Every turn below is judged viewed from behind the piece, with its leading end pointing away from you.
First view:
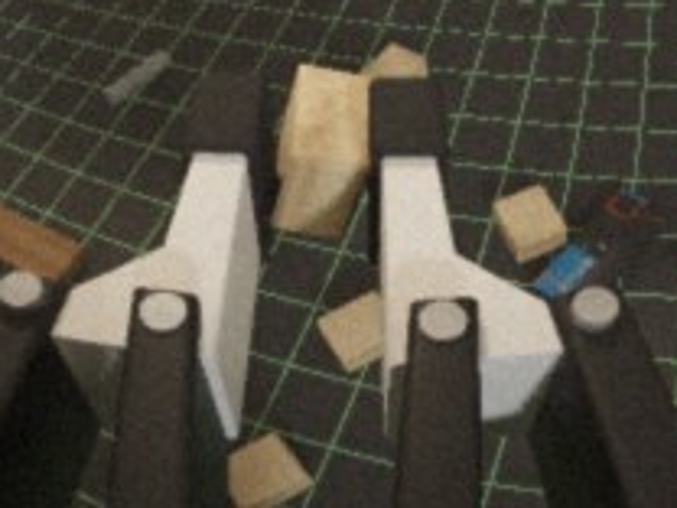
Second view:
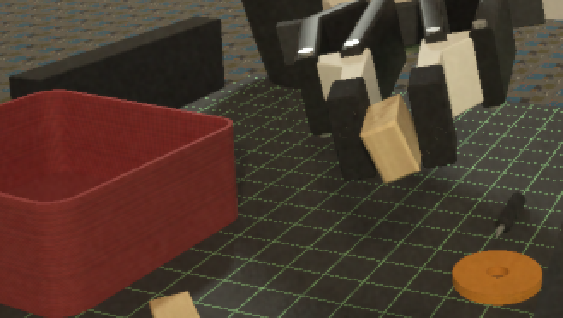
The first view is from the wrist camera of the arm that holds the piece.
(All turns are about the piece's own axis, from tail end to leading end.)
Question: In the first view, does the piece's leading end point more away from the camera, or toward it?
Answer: Away

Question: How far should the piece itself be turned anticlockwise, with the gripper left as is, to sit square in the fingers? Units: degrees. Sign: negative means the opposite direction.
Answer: +13

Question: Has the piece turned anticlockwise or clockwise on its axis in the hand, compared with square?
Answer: Clockwise
